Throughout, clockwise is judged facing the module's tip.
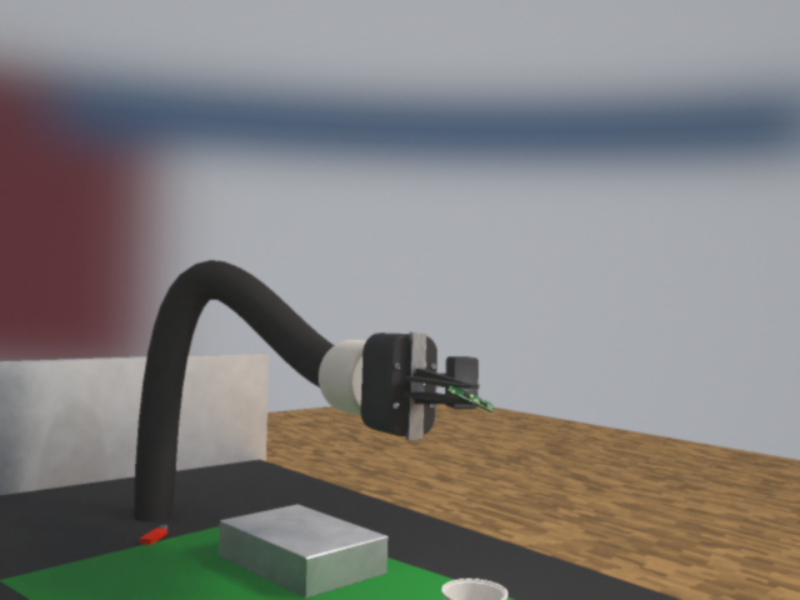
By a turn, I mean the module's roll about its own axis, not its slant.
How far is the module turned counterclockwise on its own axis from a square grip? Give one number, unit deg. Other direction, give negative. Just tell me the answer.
-22.4

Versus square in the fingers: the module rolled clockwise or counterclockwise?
Clockwise
